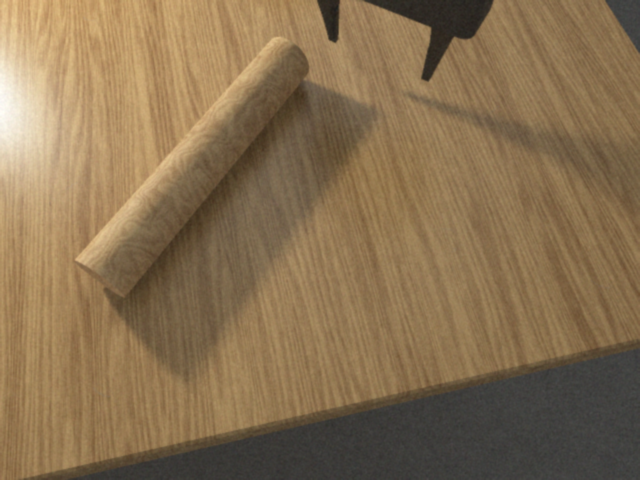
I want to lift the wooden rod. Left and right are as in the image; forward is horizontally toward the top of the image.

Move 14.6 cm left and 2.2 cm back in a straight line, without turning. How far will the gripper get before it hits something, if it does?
About 3.3 cm
